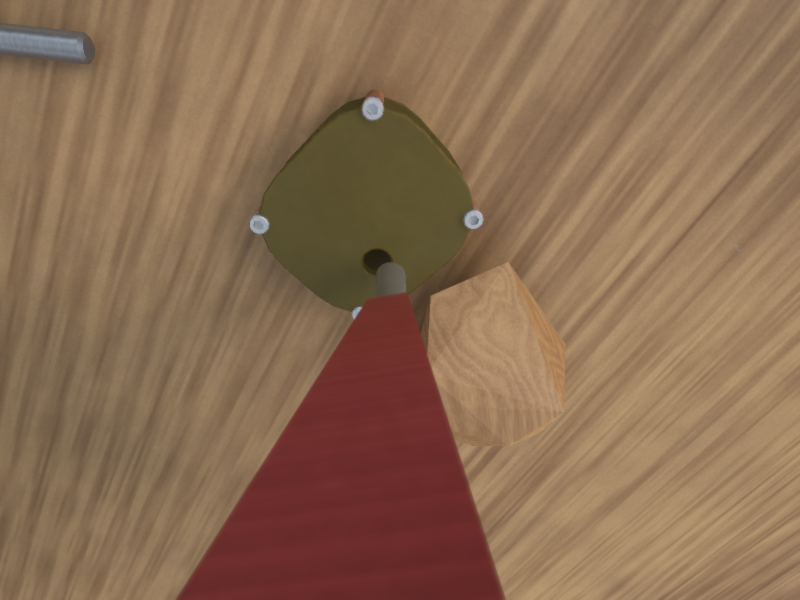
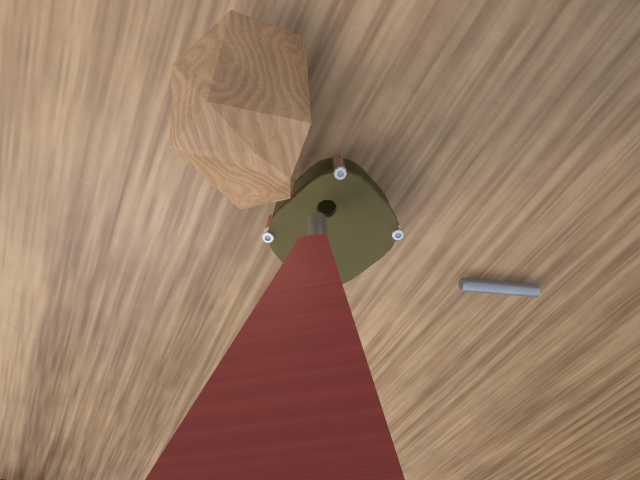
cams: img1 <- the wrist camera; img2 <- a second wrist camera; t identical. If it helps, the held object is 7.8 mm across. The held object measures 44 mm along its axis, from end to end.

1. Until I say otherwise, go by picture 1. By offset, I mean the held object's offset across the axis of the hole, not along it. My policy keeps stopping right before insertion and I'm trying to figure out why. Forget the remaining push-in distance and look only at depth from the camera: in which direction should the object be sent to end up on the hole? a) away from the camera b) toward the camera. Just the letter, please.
a

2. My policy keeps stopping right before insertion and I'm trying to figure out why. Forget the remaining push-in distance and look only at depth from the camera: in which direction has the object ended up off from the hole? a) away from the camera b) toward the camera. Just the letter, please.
b

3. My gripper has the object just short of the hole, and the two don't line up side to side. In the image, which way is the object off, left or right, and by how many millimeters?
Right, 3.9 mm

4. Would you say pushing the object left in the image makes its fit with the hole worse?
No

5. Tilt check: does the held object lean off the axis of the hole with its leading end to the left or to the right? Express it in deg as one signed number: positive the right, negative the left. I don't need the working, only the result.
0

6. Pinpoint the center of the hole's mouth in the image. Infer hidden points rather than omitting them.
[376, 263]

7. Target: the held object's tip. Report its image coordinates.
[390, 274]

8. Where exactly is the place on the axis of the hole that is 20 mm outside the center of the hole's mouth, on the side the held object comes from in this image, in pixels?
[374, 296]

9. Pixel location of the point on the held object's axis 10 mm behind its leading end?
[390, 291]

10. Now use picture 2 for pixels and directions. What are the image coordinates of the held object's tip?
[317, 219]

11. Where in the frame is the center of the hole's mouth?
[327, 209]

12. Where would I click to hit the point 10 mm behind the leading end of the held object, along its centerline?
[318, 231]

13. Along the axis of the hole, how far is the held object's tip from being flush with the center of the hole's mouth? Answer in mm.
8.9 mm

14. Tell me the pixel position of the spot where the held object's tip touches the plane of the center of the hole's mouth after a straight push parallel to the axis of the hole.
[317, 211]

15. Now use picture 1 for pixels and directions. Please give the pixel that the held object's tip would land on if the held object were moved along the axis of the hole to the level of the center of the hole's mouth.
[390, 260]

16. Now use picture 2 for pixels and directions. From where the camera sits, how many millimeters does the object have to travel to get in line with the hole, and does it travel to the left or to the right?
4.0 mm, to the right

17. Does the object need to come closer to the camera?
Yes.
